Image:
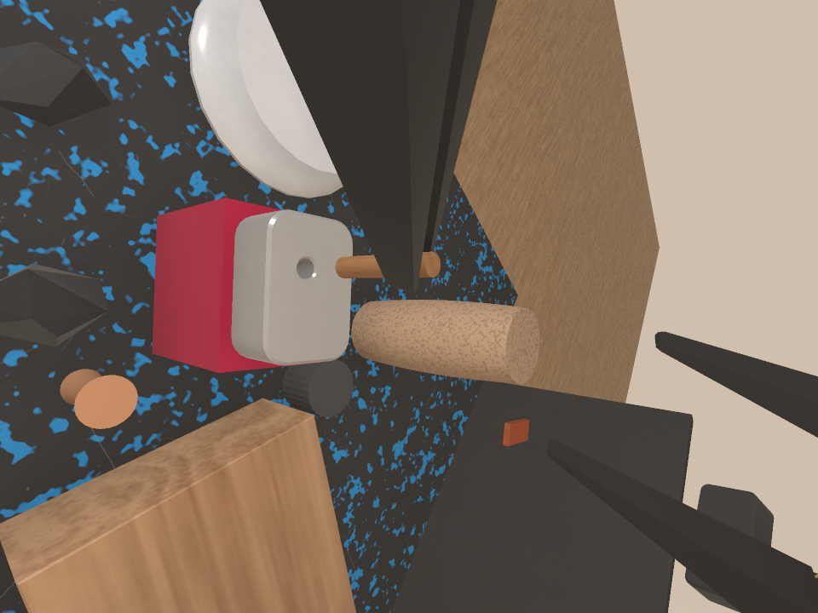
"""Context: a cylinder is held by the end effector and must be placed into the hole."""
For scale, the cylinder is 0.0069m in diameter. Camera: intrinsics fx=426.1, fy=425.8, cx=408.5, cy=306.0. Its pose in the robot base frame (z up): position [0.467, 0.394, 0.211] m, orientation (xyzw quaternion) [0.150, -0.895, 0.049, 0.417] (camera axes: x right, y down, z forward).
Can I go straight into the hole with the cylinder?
Yes. It's lined up and straight, so push it straight in.

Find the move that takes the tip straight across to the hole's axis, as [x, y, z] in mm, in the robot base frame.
[0.2, 0.0, 0.0]

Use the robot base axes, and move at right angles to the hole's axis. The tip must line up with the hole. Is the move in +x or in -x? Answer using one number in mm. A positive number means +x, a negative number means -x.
+0.2

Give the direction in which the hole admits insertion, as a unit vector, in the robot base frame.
[0.00, 0.00, -1.00]

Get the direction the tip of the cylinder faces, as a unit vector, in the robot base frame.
[0.00, 0.00, -1.00]
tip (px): [343, 267]
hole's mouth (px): [307, 268]
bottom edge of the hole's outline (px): [307, 279]
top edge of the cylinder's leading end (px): [343, 256]
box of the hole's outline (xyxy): [298, 258, 315, 279]
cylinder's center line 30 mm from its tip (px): [414, 265]
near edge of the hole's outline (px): [298, 268]
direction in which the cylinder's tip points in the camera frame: [-0.76, -0.04, 0.65]
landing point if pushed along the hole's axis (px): [307, 268]
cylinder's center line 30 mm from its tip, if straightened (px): [414, 265]
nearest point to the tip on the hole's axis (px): [343, 267]
